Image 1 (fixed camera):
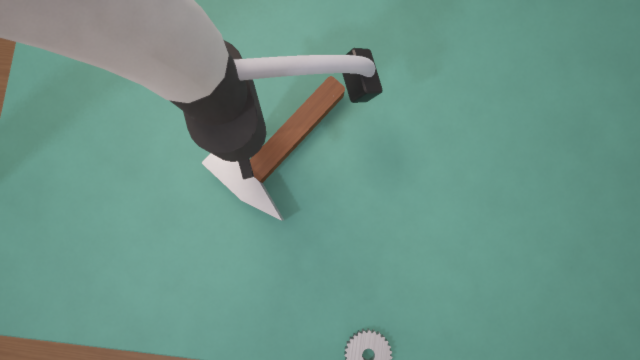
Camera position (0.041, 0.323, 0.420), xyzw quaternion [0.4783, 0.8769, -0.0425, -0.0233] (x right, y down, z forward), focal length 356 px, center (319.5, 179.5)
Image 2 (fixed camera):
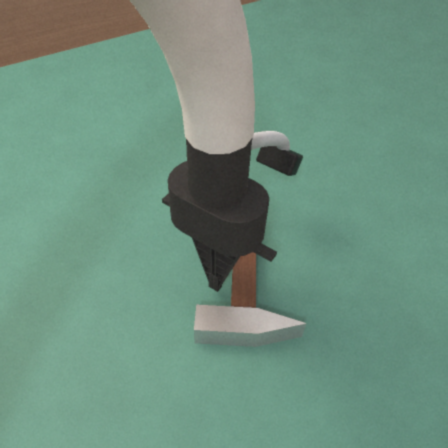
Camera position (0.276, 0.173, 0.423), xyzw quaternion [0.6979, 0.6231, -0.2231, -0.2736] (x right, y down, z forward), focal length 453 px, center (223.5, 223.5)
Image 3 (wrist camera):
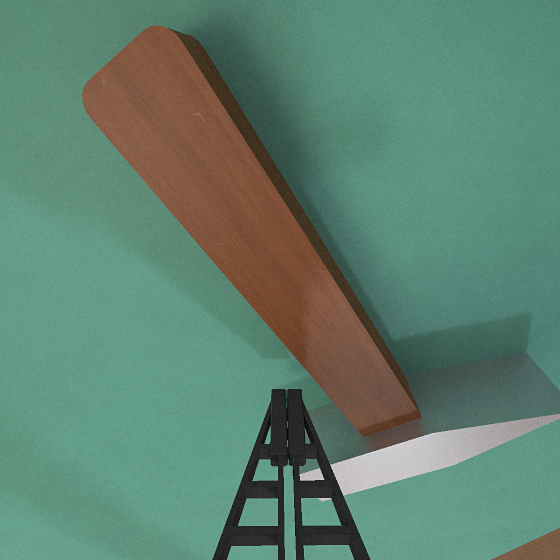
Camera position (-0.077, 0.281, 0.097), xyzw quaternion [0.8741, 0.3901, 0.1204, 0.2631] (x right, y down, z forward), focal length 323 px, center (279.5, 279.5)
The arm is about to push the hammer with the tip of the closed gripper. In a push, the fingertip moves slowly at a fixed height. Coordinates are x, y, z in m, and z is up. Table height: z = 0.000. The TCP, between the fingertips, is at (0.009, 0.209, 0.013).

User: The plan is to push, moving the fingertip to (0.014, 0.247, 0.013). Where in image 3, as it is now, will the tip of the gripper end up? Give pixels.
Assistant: (372, 357)

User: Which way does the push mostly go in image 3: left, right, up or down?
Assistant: right

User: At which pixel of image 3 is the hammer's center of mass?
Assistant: (385, 422)

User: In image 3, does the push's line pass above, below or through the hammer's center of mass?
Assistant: Above it

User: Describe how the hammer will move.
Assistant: It slides, and turns clockwise by about 30° (seen from above).

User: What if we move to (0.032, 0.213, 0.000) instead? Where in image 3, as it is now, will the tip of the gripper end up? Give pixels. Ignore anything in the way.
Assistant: (325, 391)
